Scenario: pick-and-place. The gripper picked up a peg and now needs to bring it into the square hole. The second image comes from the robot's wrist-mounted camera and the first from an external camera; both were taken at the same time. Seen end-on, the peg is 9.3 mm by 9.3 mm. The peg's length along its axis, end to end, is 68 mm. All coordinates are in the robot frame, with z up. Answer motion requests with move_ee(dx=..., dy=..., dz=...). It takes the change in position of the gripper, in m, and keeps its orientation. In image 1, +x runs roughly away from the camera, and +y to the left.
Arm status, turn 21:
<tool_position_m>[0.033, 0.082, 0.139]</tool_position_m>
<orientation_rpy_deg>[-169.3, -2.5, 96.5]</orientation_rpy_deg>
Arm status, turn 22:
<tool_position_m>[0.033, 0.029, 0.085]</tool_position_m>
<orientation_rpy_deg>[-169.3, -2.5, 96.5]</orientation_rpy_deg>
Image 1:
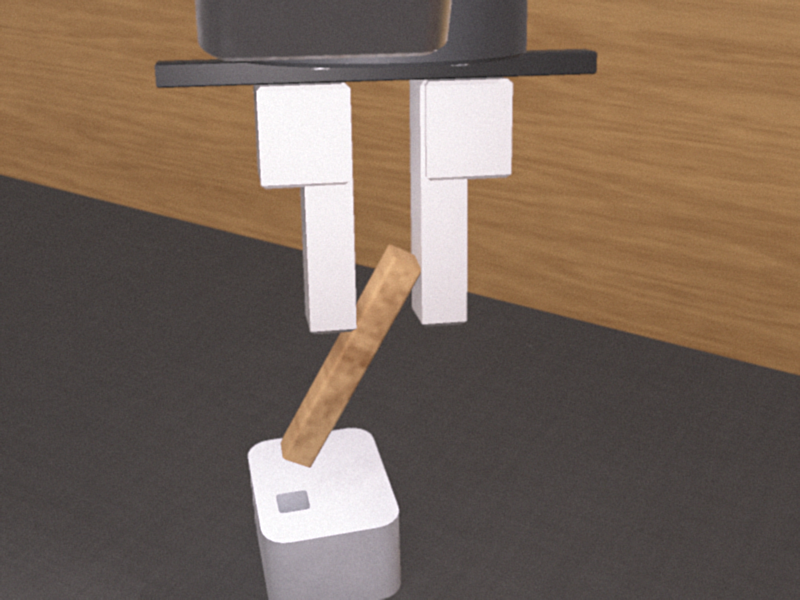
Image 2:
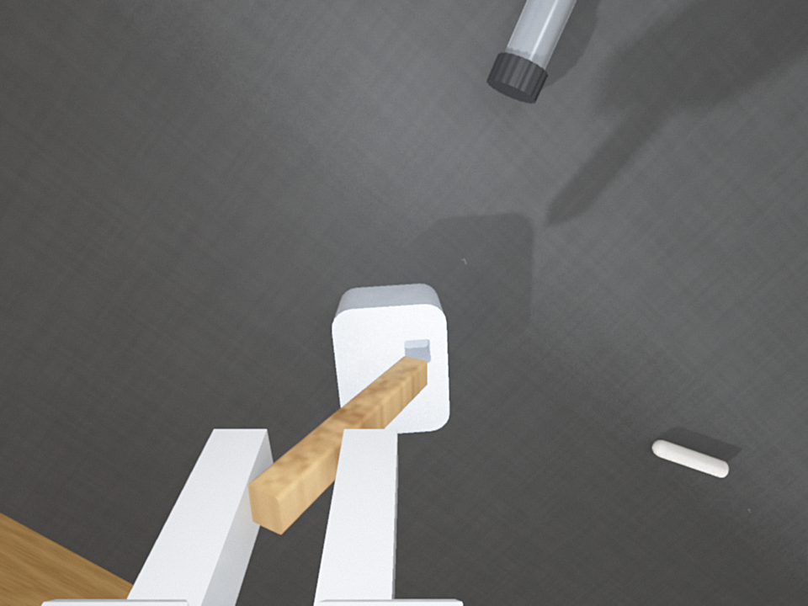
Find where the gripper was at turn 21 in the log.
[0.033, 0.082, 0.139]
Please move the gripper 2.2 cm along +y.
move_ee(dx=0.000, dy=0.022, dz=0.000)
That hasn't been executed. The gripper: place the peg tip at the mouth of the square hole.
move_ee(dx=0.001, dy=0.002, dz=-0.017)
